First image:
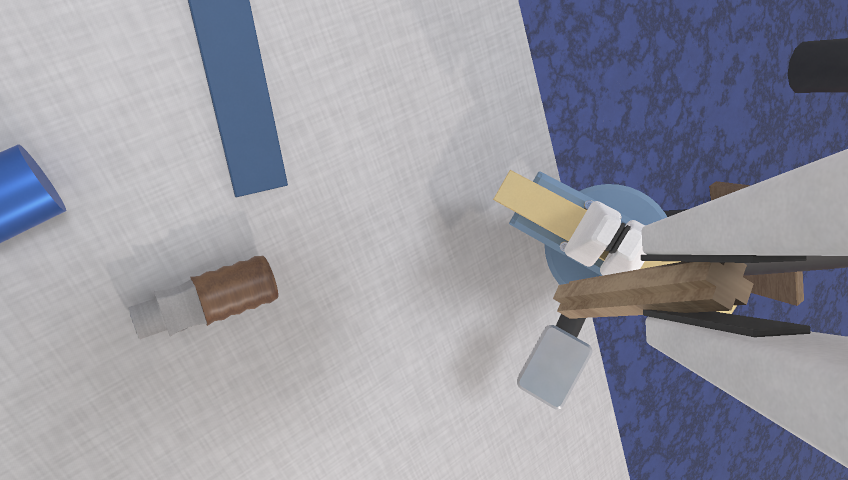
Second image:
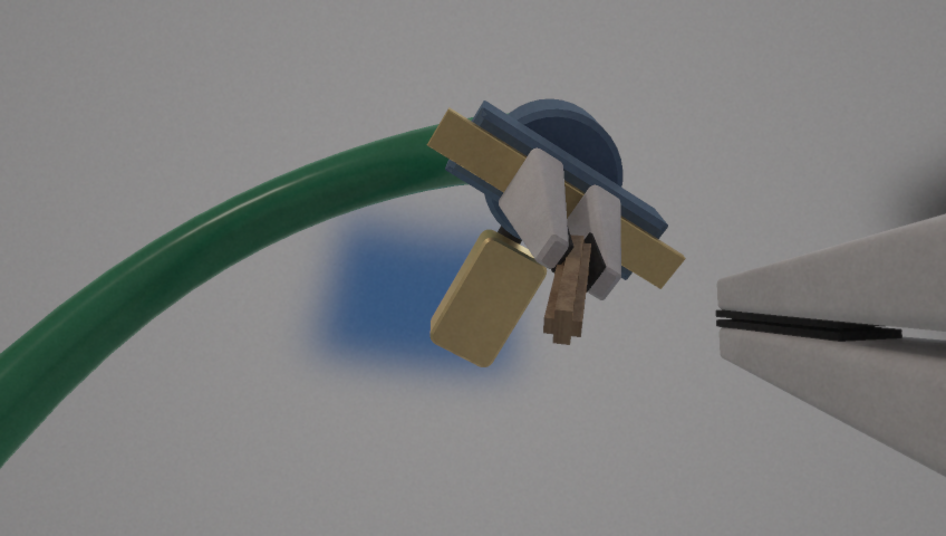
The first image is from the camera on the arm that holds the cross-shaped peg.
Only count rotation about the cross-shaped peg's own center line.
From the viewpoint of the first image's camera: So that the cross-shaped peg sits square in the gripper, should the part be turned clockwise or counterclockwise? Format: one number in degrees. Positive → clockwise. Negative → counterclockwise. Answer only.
-31
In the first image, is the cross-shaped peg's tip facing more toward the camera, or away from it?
Away
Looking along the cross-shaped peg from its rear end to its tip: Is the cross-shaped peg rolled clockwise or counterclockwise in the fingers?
Clockwise
